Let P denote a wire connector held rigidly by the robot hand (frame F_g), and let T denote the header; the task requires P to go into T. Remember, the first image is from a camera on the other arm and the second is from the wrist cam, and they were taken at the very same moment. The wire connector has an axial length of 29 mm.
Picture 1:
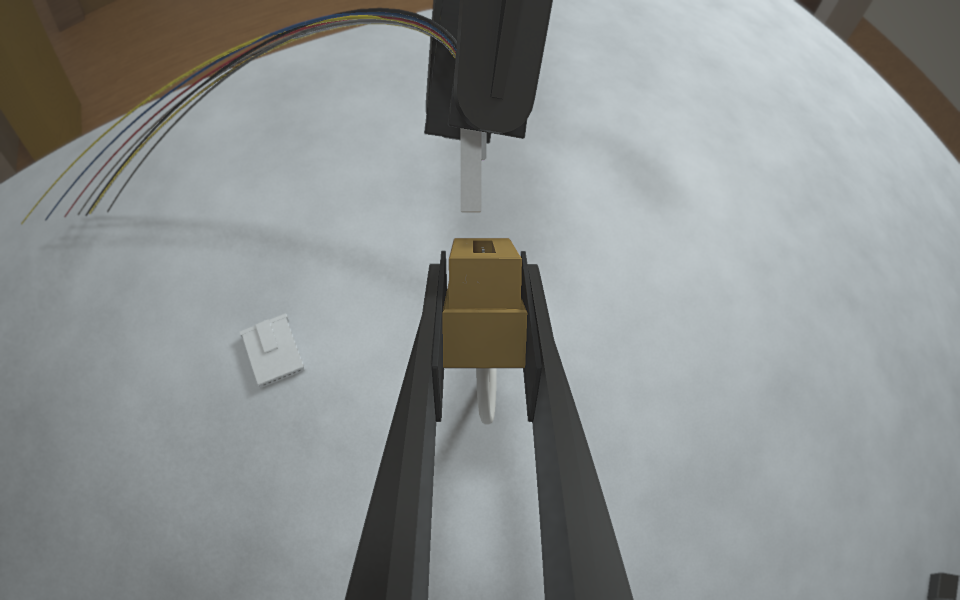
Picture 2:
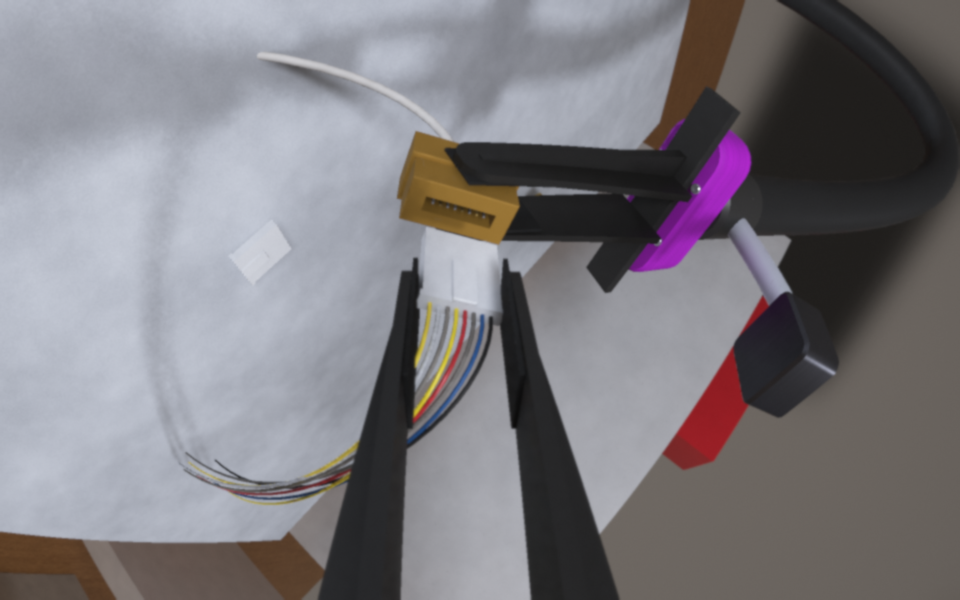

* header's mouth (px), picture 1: (483, 246)
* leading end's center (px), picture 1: (470, 209)
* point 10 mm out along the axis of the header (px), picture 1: (483, 209)
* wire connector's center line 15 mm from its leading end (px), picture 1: (471, 152)
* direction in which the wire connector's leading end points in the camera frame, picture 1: [0.00, 0.97, 0.25]
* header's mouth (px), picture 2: (458, 212)
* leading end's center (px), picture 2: (459, 241)
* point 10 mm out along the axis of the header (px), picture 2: (459, 232)
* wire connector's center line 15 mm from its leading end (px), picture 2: (460, 274)
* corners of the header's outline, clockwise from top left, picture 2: (426, 196), (496, 215), (489, 228), (421, 210)
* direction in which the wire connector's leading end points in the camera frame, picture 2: [-0.02, -0.73, 0.69]
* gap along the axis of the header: 1.01 cm
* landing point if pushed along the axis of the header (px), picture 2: (459, 221)
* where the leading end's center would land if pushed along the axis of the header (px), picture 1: (470, 246)

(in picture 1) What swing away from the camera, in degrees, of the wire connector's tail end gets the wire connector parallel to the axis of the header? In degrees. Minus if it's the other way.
0.0

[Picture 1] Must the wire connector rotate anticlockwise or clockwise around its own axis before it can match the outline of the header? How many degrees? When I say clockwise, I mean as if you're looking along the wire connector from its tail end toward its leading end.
0.0°

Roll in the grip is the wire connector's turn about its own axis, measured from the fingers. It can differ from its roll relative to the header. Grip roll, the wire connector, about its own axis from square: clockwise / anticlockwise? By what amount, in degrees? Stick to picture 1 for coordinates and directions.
18.3° clockwise

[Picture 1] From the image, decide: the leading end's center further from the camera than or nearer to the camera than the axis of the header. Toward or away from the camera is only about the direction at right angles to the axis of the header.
nearer

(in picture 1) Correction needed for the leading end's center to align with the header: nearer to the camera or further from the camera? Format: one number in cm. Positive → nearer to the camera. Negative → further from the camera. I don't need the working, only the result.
-0.14

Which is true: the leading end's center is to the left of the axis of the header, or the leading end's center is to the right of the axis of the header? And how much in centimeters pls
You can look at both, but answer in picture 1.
0.34 cm left

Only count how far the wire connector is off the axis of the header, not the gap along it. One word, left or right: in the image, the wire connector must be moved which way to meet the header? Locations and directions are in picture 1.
right

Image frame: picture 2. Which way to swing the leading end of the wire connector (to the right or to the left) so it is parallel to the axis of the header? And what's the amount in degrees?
0.0°

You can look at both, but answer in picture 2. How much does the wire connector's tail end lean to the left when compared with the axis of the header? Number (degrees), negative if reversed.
0.0

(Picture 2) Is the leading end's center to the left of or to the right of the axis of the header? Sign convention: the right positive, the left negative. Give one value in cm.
0.01
